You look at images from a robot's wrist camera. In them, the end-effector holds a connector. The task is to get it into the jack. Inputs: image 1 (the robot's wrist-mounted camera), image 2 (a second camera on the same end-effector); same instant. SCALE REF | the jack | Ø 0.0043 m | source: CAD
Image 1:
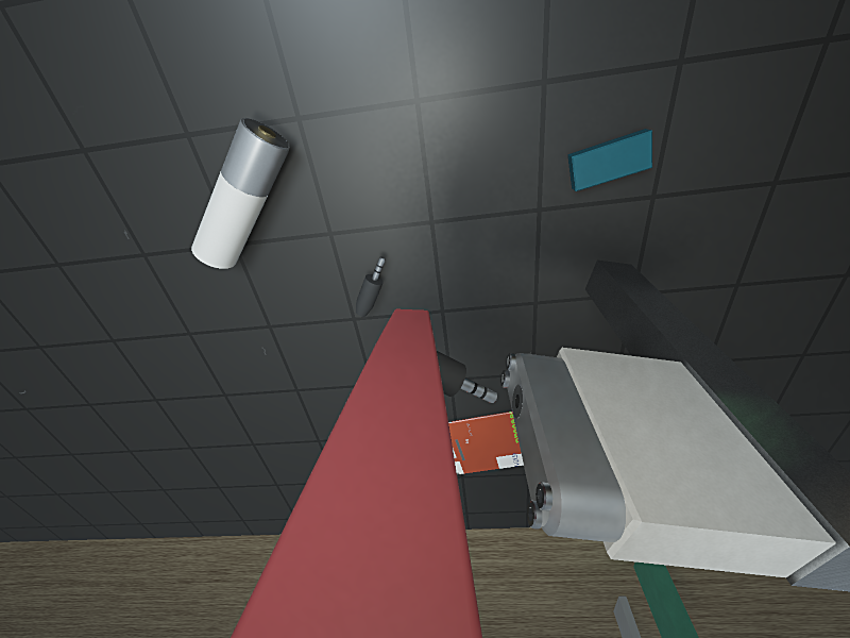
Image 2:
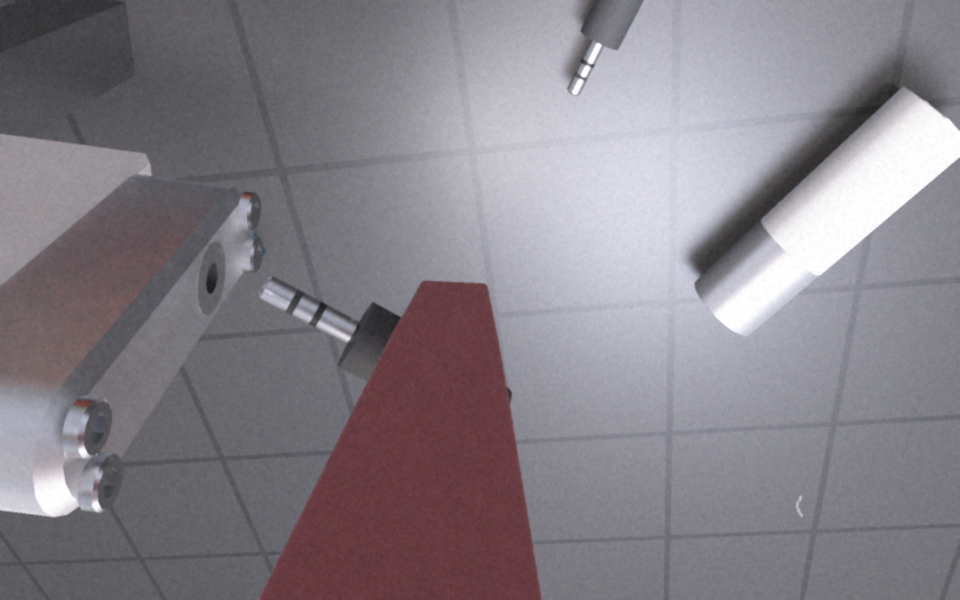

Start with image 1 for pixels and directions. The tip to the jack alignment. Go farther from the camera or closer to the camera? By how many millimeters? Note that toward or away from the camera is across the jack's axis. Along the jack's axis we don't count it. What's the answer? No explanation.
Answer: 0.0 mm

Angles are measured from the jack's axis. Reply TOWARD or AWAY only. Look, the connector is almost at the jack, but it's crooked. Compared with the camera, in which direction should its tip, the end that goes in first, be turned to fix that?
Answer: TOWARD

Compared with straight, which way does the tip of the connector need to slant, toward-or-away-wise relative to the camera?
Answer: Toward the camera

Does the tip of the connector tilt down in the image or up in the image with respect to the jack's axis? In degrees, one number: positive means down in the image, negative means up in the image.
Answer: 16

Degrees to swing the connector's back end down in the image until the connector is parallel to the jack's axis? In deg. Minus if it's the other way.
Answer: 16
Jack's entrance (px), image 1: (517, 401)
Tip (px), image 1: (494, 398)
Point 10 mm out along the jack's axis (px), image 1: (484, 397)
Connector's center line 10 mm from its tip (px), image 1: (467, 385)
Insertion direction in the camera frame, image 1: [0.99, 0.12, 0.03]
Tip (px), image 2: (263, 285)
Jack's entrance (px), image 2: (211, 278)
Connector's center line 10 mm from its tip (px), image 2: (329, 320)
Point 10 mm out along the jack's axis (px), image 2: (286, 288)
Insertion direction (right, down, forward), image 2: [-0.99, -0.13, -0.02]
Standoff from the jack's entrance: 6.9 mm
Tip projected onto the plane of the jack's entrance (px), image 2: (212, 278)
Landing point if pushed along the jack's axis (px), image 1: (517, 401)
